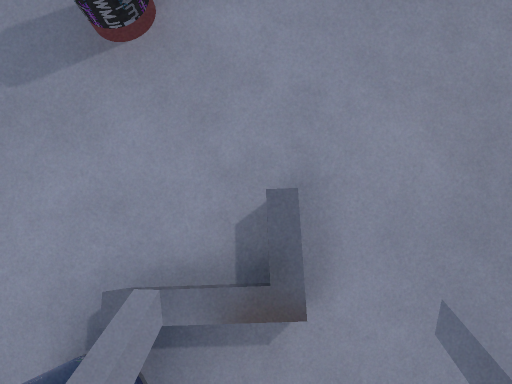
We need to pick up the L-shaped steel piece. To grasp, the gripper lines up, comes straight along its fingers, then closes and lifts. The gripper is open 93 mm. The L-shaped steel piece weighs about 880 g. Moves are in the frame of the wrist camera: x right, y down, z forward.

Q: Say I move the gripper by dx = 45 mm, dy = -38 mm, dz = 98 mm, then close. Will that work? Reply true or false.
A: false

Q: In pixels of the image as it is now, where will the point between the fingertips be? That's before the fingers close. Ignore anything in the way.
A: (345, 195)

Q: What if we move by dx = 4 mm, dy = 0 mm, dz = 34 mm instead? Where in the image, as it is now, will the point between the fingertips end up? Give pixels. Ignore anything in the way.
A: (295, 282)

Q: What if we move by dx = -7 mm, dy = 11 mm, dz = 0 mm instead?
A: (275, 343)

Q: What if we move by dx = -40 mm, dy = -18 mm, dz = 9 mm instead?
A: (185, 254)
